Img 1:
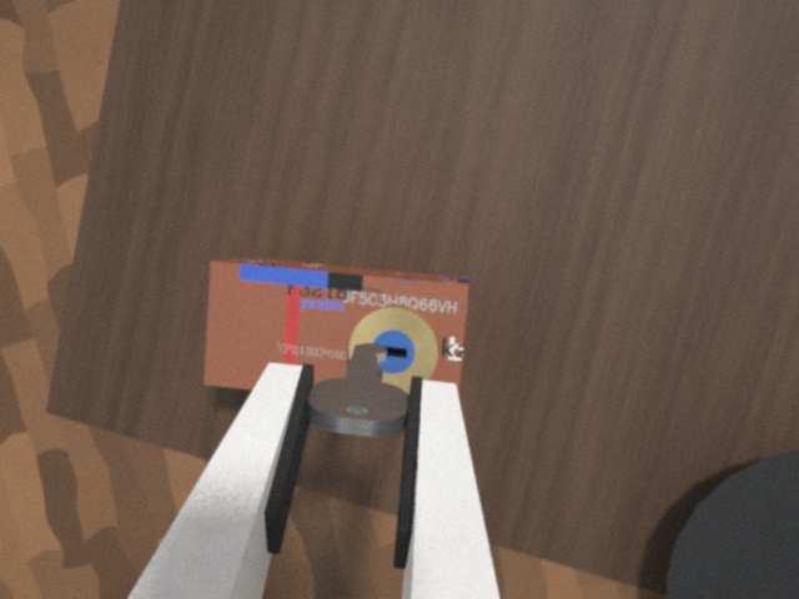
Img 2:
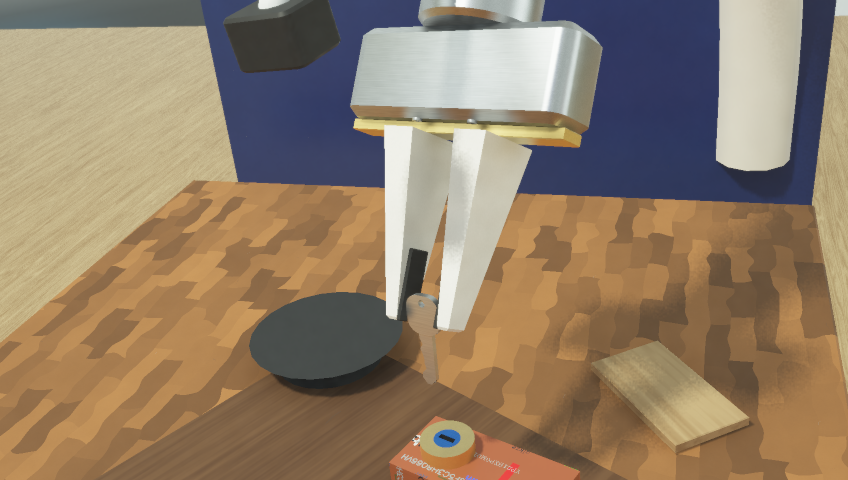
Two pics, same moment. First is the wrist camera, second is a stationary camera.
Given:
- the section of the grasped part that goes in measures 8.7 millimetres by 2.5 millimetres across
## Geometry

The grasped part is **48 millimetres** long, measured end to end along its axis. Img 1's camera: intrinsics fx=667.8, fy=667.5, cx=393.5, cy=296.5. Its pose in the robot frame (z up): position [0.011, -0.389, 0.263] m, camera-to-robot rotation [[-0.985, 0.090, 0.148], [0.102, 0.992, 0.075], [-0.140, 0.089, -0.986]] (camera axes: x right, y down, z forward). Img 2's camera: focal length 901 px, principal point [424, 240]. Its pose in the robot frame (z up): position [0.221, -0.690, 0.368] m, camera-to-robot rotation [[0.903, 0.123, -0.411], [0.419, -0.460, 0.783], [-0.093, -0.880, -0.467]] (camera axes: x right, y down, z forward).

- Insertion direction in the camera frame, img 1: [0.14, -0.09, 0.99]
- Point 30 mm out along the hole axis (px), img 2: [442, 393]
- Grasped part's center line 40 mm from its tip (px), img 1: [357, 409]
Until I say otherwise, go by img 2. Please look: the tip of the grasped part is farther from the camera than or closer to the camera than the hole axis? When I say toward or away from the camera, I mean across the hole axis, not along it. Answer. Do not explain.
Closer
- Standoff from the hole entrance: 42.7 mm
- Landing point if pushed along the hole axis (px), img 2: [438, 447]
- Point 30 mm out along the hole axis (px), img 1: [378, 369]
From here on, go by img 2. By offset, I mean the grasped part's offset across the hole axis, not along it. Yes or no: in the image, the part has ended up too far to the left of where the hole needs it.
Yes
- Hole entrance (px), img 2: [447, 438]
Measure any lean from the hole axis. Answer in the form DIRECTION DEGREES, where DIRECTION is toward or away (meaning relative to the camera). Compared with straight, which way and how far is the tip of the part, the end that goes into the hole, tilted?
toward 11
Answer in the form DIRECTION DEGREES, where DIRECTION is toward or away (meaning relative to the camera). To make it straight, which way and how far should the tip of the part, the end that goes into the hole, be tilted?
away 11
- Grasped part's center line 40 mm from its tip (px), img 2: [424, 310]
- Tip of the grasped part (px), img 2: [431, 383]
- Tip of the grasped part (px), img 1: [371, 347]
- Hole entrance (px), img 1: [393, 351]
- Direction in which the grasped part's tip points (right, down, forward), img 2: [0.09, 0.95, 0.29]
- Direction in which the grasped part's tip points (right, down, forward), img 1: [0.04, -0.25, 0.97]
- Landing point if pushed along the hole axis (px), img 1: [394, 326]
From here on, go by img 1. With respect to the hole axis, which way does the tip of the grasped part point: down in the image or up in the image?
Up
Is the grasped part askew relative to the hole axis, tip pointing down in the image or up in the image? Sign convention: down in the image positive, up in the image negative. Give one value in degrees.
-9
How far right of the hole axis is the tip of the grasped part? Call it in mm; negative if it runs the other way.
0.4
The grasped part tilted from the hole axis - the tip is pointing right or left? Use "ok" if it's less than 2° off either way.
Left
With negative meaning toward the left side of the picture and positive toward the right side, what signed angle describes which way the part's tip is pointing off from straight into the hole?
-6°
